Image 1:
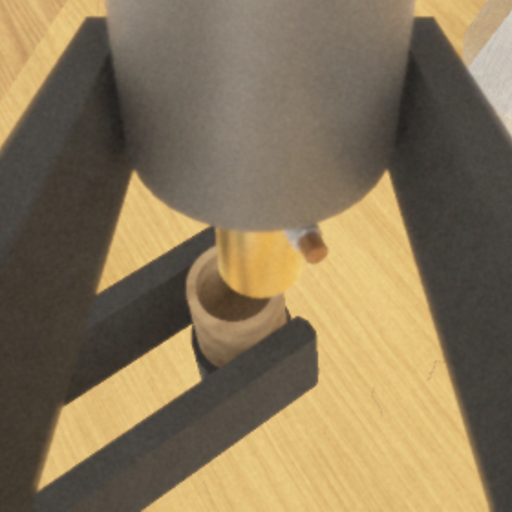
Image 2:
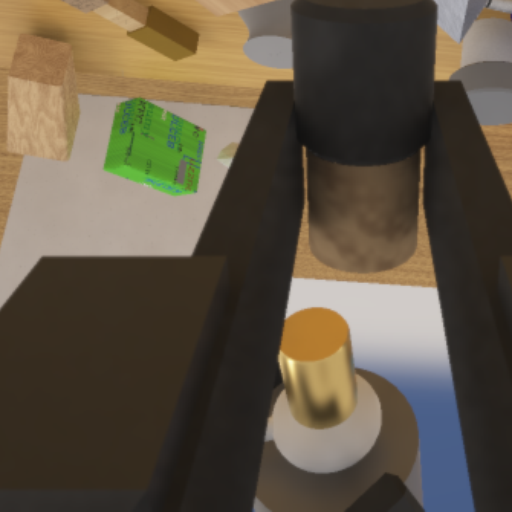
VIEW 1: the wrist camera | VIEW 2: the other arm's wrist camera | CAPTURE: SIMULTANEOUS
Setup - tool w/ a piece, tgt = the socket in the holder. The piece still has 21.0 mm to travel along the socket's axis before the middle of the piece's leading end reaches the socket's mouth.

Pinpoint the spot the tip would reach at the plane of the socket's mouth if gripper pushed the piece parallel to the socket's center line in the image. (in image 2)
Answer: (308, 238)

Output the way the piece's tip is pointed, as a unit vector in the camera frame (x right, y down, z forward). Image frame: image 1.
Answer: [-0.01, 0.77, 0.64]

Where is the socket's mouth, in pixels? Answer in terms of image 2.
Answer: (363, 241)

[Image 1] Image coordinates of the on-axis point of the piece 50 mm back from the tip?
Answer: (260, 19)

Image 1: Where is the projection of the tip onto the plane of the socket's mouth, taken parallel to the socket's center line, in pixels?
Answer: (266, 319)

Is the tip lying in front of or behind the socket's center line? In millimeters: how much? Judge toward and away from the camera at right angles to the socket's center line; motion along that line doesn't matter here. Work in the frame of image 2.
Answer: behind, 1.4 mm

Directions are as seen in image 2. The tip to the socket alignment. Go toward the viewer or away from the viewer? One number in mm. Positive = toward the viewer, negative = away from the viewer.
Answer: 1.4

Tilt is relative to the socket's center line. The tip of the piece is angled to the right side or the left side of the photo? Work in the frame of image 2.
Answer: It is angled to the left side.

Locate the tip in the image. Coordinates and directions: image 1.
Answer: (260, 263)

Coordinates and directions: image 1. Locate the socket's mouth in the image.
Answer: (234, 284)

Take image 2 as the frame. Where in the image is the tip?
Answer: (312, 333)

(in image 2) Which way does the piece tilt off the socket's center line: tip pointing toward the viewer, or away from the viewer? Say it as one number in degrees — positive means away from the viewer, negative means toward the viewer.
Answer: -6

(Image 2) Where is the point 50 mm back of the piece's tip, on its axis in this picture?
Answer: (338, 488)

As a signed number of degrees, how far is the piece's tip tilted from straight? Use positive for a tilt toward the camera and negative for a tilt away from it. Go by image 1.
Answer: +7°
